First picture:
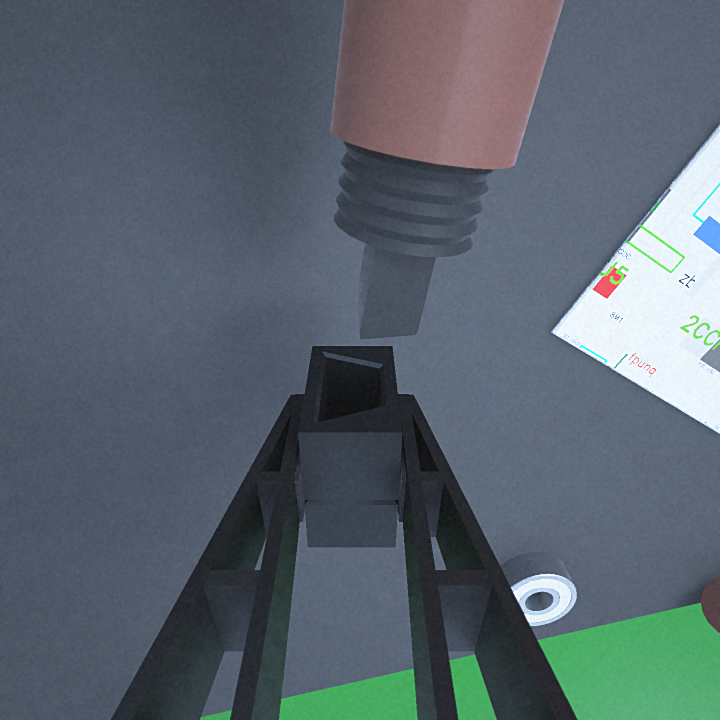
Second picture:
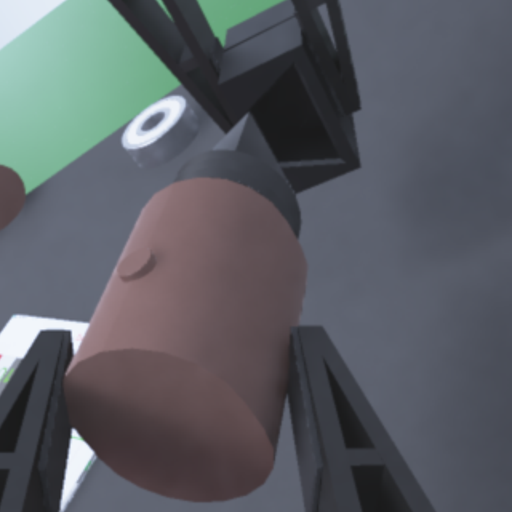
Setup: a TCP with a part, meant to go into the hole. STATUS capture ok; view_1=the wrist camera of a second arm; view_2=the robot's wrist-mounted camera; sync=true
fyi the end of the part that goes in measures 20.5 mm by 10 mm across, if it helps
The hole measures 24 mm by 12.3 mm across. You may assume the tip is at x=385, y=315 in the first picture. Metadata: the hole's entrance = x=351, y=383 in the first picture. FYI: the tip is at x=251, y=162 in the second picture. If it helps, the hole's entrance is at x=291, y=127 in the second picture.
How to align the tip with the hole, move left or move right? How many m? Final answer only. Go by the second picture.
Right, 0.008 m
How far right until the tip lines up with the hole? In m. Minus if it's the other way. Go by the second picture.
+0.008
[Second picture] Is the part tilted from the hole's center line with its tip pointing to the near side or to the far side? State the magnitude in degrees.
Near side, 3°
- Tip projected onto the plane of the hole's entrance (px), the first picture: x=383, y=397
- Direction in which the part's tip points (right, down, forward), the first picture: [-0.15, 0.84, 0.53]
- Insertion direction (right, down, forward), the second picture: [0.11, -0.60, 0.79]
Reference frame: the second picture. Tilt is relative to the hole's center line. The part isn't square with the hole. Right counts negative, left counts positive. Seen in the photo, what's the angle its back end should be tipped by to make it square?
-8°
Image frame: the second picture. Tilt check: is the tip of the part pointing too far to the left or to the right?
right
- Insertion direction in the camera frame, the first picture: [0.00, 0.85, 0.52]
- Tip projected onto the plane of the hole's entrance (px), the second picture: x=253, y=120
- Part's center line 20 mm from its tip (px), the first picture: x=408, y=203
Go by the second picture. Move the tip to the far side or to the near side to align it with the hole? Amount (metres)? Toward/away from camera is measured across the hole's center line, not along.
Far side, 0.002 m
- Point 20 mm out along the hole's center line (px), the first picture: x=350, y=294
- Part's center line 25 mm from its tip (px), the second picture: x=226, y=240
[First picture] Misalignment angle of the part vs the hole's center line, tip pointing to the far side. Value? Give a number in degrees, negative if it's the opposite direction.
+1
